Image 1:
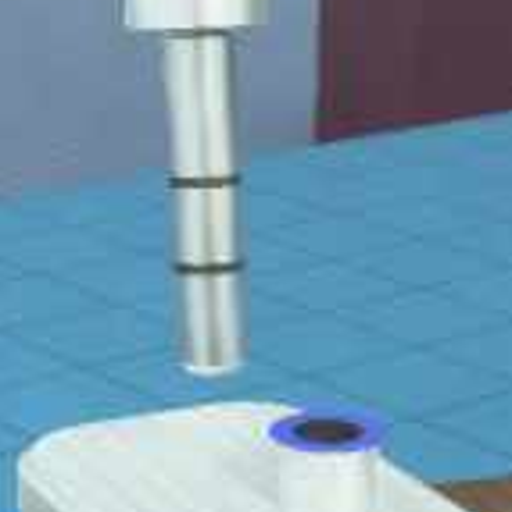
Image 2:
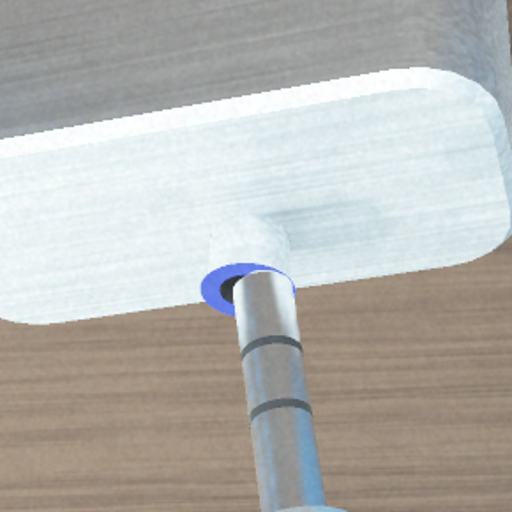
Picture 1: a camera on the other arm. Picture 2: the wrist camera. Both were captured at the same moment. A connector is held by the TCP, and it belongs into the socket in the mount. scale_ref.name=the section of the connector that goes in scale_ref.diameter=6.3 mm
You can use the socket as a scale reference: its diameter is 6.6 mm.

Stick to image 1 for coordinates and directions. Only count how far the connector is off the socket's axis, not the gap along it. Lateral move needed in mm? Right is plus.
10.5 mm
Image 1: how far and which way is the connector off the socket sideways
10.5 mm left
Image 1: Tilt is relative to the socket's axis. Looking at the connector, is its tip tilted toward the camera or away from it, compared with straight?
toward
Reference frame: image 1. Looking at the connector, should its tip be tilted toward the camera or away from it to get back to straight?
away
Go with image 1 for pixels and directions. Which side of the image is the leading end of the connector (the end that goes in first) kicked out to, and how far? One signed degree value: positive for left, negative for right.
-3°
